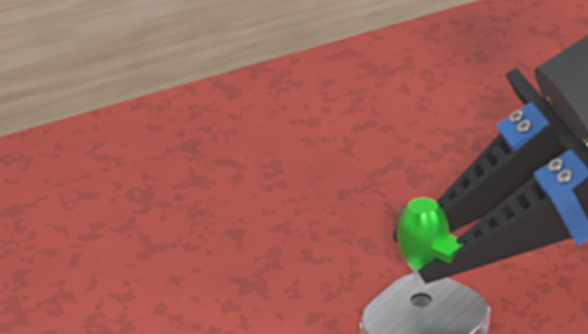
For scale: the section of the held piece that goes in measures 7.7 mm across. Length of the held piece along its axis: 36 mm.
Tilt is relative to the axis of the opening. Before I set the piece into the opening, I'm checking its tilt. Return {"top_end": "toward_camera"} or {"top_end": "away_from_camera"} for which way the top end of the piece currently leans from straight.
{"top_end": "away_from_camera"}
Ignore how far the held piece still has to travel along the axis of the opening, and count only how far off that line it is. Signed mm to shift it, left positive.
1 mm
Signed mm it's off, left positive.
-1 mm
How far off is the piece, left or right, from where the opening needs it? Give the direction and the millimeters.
1 mm right
